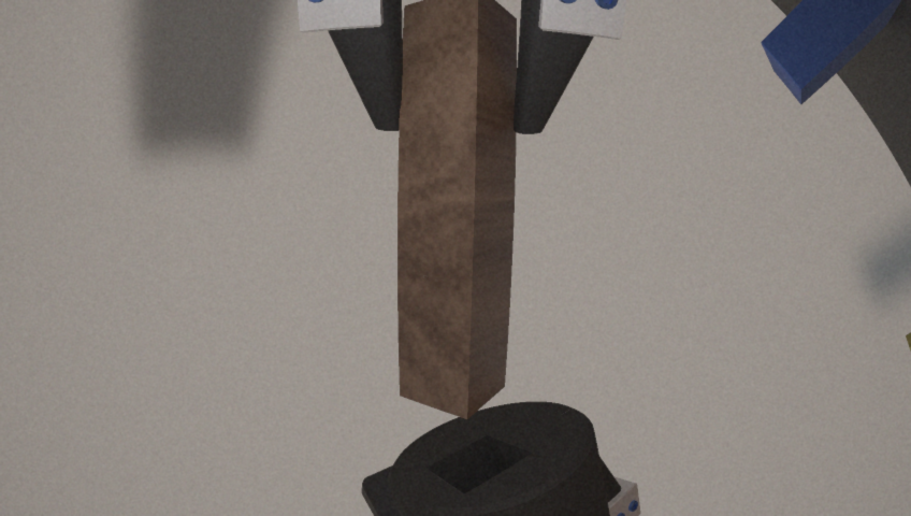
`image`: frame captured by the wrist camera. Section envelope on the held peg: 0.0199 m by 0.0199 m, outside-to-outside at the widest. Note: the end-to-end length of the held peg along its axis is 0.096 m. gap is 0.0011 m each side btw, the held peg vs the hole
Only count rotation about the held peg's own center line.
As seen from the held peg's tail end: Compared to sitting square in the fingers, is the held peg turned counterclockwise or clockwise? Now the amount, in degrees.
32° clockwise

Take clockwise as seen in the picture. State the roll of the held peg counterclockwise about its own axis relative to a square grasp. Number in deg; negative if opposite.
-32

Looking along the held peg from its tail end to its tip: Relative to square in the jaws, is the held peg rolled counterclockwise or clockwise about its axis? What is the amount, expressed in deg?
32° clockwise

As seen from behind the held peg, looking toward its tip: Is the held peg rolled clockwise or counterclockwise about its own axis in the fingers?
clockwise
